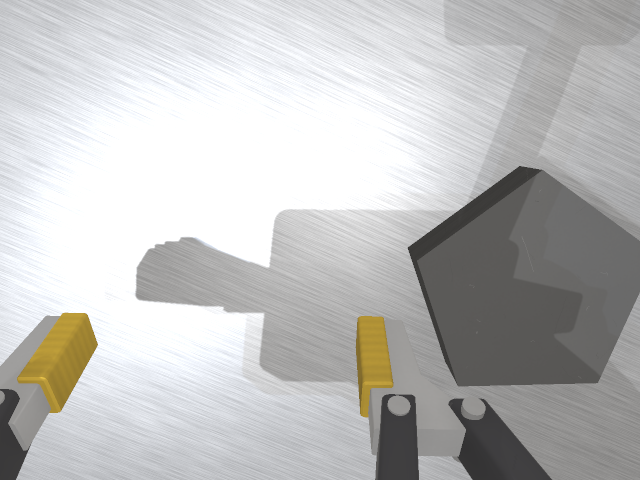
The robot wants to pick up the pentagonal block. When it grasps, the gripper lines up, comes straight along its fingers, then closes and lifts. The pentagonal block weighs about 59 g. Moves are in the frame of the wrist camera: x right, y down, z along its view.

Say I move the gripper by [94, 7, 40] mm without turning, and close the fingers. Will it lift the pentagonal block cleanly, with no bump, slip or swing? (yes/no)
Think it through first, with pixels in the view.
Open fingertips: [419, 326] and [619, 328]
Their height above the table: 8 mm
Way in: clear.
The fingers overlap it by 12 mm from their tips.
Width at the pads: 59 mm
Once gripped, the pads press on it about 20° from head-on.
Weight: about 59 g
Center of mass: [522, 285]
The pads can hold that.
Answer: yes
